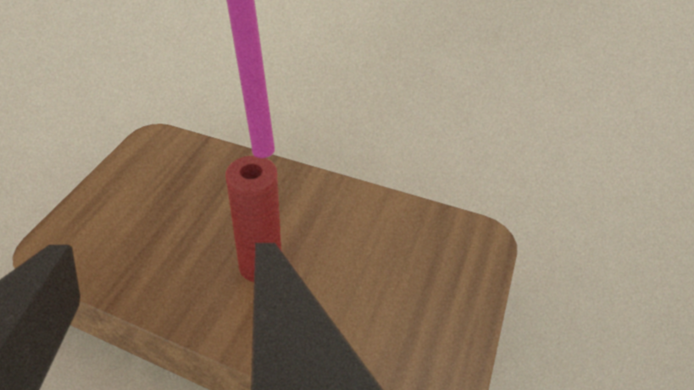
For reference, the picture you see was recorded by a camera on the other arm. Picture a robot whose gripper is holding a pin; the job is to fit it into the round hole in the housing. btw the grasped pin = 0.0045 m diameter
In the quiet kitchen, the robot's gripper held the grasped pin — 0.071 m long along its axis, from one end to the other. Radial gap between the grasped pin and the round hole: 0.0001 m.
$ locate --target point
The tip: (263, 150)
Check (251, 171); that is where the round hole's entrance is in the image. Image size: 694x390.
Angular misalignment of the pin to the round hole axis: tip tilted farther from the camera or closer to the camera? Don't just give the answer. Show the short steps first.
Tip at (263, 150)
20 mm back along its center line: (249, 59)
If it were straight, that would be at (257, 62)
The difference has a component of 3.7 px farther from the camera
At about 3.14 px/mm, that's 3.7 / 3.14 = 1.2 mm
Its top leans asin(1.2 / 20) = 3° that way, so its tip points closer to the camera
Answer: Closer
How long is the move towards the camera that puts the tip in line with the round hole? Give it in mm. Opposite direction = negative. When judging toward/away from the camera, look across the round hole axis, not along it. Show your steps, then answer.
Tip at (263, 150), round hole at (251, 171)
Gap along the axis ≈ 6.7 mm
Pushed straight in, it lands at (265, 174)
Its miss has a component of 4.8 px closer to the camera
Scale that way ≈ 3.34 px/mm
Offset = 4.8 / 3.34 = 1.4 mm
Answer: -1.4
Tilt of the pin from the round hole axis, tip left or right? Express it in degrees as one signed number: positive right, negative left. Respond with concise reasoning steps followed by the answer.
Tip at (263, 150)
20 mm back along its center line: (249, 59)
If it were straight, that would be at (257, 62)
The difference has a component of 7.0 px left
At about 5.82 px/mm, that's 7.0 / 5.82 = 1.2 mm
Its top leans asin(1.2 / 20) = 3° that way, so its tip points right
Answer: +3
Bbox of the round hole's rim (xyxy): [239, 163, 262, 179]
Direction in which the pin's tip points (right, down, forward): [0.10, 0.75, 0.65]
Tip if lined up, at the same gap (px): (248, 147)
